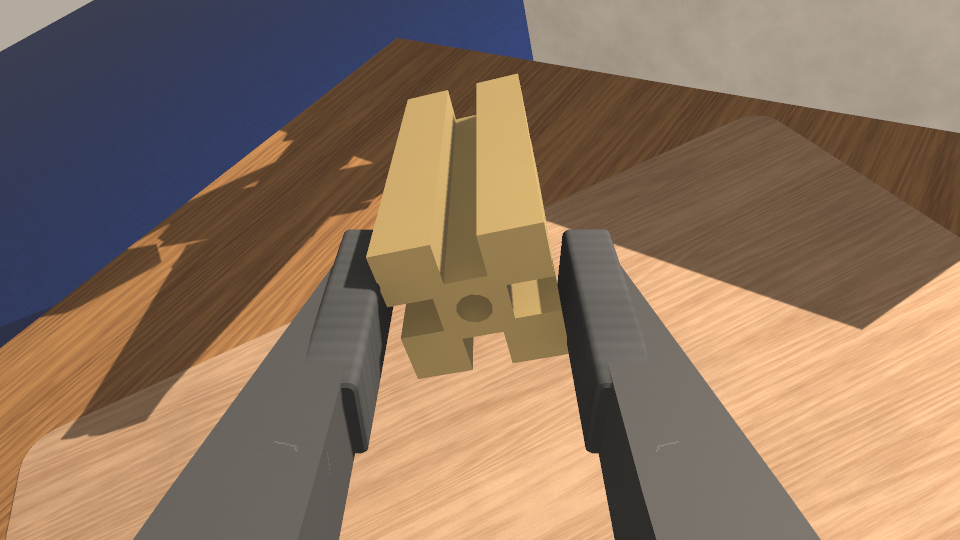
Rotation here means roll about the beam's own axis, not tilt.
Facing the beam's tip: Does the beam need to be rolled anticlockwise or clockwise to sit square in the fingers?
Anticlockwise
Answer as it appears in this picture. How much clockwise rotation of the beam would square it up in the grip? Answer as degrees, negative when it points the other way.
13
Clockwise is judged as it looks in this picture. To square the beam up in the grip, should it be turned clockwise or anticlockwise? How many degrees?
Clockwise, 13°
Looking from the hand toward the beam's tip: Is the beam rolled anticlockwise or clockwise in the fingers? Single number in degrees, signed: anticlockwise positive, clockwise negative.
13
